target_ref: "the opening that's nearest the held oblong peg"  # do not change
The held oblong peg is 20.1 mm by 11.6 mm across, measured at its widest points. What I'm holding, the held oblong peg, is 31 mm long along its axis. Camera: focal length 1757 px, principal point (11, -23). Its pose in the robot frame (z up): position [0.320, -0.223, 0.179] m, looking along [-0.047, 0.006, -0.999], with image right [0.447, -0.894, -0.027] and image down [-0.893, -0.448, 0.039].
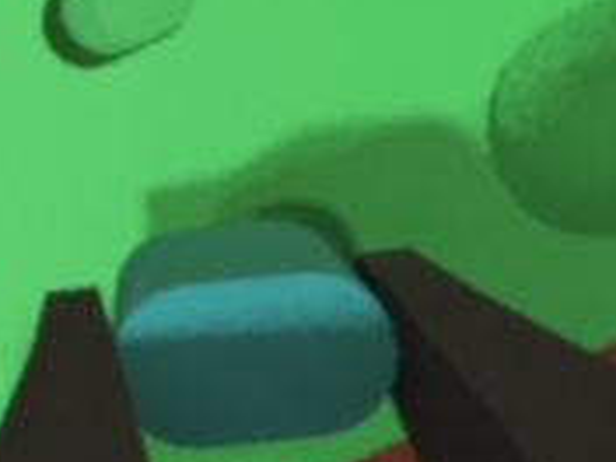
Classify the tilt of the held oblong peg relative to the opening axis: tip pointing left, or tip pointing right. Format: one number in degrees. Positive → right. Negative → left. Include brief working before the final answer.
Tip at (227, 291)
30 mm back along its center line: (253, 359)
If it were straight, that would be at (268, 383)
The difference has a component of 15.1 px left
At about 14.09 px/mm, that's 15.1 / 14.09 = 1.1 mm
Its rear end leans asin(1.1 / 30) = 2° that way, so its tip points right
Final answer: 2
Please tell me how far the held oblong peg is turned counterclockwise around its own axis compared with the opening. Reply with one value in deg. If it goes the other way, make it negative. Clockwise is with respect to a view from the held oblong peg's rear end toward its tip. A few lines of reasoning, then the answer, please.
Across its tip, its midline runs from (116, 303) to (340, 279)
Matched to the opening, that would run from (126, 338) to (330, 244)
So it's rolled about 19° clockwise
Final answer: -19
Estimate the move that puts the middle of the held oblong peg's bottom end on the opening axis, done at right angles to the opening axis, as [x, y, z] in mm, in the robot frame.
[-0.6, -3.9, 0.0]
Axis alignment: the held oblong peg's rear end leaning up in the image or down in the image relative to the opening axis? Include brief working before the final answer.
Tip at (227, 291)
30 mm back along its center line: (253, 359)
If it were straight, that would be at (268, 383)
The difference has a component of 23.5 px up in the image
At about 13.91 px/mm, that's 23.5 / 13.91 = 1.7 mm
Its rear end leans asin(1.7 / 30) = 3° that way, so its tip points down in the image
Final answer: Up
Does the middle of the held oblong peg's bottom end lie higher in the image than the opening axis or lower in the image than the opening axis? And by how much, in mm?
Higher, 2.3 mm
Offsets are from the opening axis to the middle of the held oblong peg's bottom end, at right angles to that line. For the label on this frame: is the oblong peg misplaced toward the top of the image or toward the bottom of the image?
Top
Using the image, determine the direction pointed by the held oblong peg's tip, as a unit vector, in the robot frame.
[-0.03, -0.06, -1.00]
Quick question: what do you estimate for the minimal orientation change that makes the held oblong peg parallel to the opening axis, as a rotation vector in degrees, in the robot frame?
[3, -2, 0]
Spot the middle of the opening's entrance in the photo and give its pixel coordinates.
(250, 289)
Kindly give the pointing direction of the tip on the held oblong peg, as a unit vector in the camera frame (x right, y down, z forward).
[0.06, 0.02, 1.00]
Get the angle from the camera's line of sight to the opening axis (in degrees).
14 degrees
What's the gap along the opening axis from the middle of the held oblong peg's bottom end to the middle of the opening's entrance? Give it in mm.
Unclear from nearly end-on: roughly 0 to 16 mm. A look from the side would settle it.
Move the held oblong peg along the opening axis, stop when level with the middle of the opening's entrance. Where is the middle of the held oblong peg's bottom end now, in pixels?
(216, 264)
